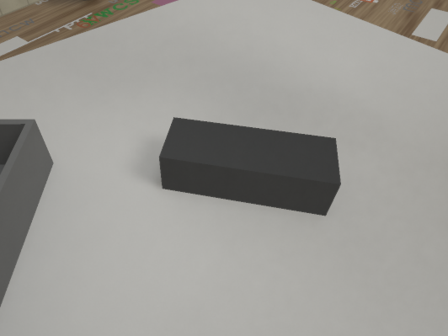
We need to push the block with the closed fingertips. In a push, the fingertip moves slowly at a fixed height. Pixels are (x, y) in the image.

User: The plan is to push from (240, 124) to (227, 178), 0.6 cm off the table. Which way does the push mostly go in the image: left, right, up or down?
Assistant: down

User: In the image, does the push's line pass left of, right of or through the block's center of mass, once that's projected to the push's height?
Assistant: Left of it

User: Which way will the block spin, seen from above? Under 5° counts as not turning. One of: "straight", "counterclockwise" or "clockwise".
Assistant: counterclockwise
